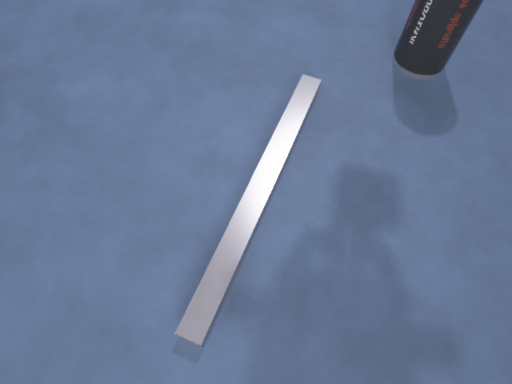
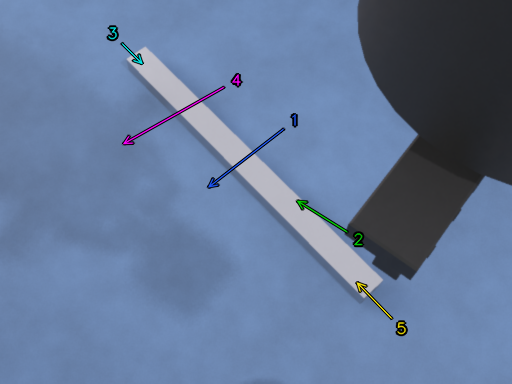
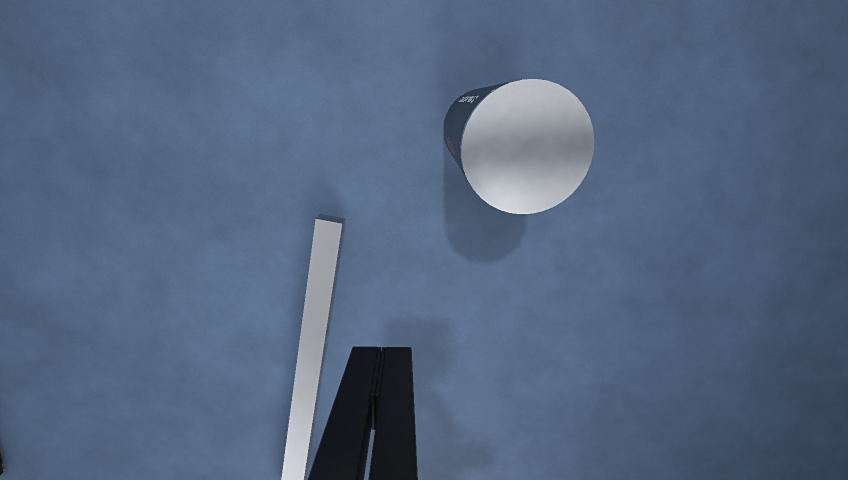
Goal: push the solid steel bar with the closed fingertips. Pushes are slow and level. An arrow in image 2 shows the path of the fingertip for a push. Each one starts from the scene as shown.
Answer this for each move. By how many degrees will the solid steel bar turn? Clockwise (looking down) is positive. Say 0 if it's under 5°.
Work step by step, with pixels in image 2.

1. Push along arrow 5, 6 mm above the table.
Center of mass: [244, 165]
Path: [391, 318] to [357, 283]
The line of the push goes through the center of mass.
That leaves almost no lever to turn it.
Answer: 0

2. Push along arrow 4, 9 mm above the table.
Center of mass: [244, 165]
Path: [223, 87] to [123, 143]
Looking along the push, its line passes 64 mm right of the center of mass.
Pushing on the right turns it counterclockwise.
Answer: -28
